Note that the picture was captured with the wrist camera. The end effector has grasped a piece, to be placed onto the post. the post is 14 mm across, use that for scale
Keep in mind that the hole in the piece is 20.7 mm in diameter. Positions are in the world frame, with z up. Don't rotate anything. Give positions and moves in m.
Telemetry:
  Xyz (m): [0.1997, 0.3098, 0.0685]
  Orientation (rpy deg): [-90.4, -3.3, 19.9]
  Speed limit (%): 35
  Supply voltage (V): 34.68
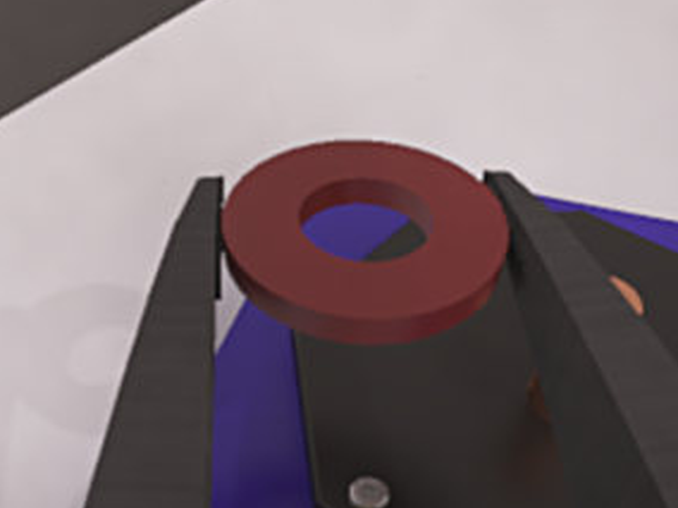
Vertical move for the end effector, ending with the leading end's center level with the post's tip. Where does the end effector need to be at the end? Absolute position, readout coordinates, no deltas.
[0.1997, 0.3098, 0.0566]
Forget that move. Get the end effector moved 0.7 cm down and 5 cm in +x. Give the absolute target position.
[0.2497, 0.3098, 0.0615]
